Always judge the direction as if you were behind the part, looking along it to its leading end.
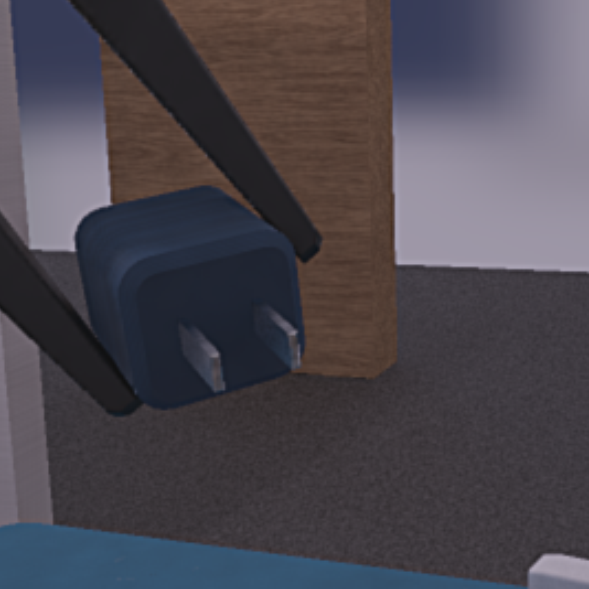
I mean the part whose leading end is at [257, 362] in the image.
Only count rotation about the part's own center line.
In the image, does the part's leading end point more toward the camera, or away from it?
toward
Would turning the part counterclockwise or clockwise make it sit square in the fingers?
clockwise
